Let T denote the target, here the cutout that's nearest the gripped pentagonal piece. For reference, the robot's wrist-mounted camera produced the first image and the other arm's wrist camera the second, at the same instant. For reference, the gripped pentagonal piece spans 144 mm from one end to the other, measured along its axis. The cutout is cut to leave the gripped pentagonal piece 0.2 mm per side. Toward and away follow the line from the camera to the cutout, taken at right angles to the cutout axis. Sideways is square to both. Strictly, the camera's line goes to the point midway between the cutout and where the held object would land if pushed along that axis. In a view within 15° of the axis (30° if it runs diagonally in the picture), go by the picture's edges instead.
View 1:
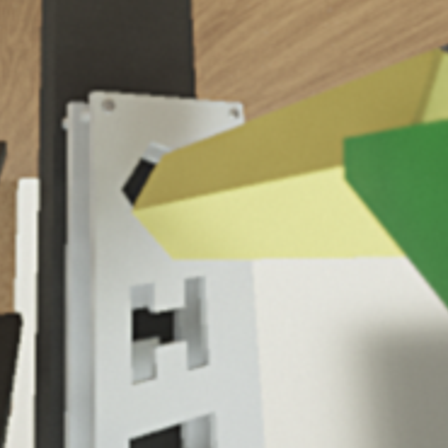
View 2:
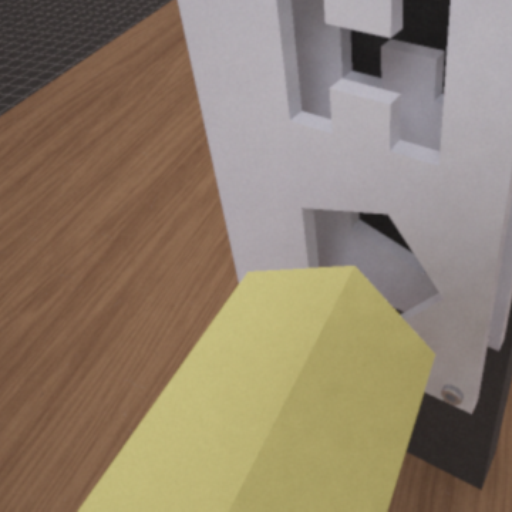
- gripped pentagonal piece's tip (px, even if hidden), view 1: (182, 204)
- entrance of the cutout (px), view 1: (166, 188)
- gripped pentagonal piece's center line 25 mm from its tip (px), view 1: (211, 199)
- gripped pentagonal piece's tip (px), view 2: (336, 325)
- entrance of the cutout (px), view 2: (364, 267)
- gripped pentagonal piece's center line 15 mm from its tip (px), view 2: (303, 392)
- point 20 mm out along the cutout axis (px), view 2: (317, 329)
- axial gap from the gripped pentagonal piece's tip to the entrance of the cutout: 22.5 mm
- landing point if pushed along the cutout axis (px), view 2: (389, 252)
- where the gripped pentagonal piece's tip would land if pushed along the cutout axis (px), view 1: (152, 209)

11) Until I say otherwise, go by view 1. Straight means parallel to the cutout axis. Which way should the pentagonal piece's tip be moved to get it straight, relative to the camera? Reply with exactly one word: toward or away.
toward

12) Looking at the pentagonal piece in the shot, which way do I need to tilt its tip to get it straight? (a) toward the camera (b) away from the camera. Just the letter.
a

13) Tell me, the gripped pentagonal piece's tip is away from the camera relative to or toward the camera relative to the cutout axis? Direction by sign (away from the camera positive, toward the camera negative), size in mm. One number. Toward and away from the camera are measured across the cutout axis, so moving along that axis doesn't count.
-7.7

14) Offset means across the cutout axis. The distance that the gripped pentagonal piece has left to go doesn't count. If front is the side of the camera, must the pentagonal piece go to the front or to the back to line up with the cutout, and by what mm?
To the back, 7.7 mm.

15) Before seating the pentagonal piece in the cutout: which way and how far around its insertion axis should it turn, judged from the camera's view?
clockwise 4°

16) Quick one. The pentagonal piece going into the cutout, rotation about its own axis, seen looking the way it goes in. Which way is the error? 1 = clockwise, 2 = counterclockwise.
2

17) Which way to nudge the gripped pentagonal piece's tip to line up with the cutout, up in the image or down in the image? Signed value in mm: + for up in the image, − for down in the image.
7.2

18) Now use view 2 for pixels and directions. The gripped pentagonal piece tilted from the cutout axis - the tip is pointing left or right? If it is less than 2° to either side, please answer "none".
left

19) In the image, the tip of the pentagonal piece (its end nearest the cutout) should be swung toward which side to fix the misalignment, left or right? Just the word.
right
